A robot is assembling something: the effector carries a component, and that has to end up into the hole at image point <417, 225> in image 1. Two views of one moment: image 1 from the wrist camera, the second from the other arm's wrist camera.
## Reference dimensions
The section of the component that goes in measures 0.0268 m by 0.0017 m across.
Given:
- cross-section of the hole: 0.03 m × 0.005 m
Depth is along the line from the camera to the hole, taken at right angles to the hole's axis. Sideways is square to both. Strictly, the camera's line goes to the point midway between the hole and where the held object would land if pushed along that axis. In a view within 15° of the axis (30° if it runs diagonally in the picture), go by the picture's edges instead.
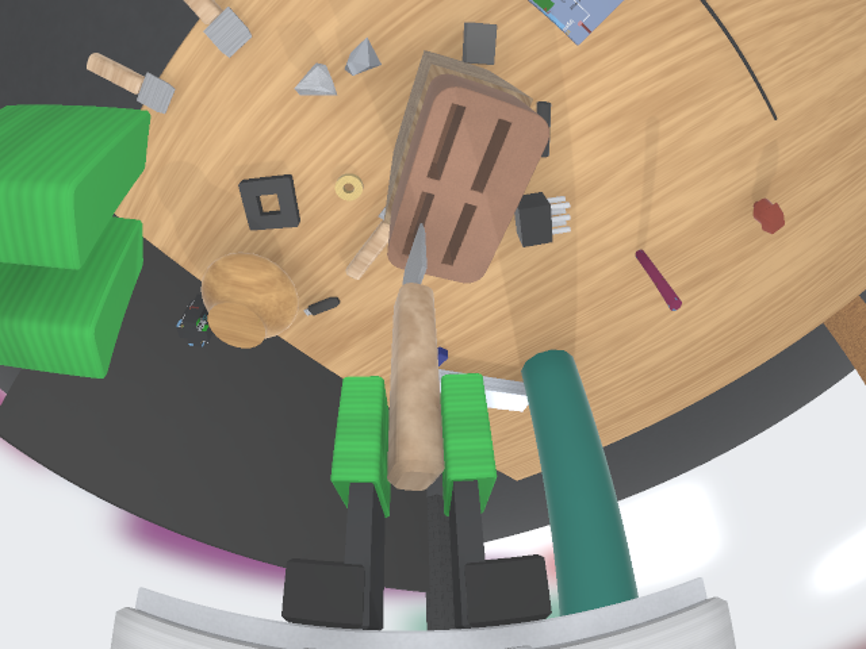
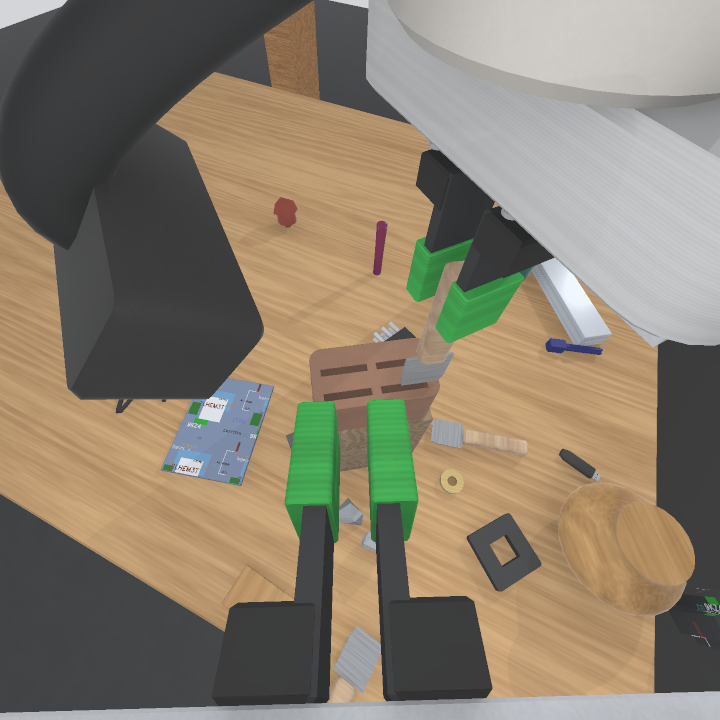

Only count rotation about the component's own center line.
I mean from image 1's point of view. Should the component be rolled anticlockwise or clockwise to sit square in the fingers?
anticlockwise

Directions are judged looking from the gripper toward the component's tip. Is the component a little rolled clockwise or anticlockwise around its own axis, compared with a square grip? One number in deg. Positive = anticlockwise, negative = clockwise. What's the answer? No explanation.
-17.6

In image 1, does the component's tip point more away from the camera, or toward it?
away

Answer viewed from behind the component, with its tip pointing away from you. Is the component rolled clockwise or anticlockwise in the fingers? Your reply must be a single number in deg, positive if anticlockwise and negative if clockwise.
-17.6

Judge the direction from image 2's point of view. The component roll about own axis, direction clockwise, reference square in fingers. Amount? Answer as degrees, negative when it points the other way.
17.6
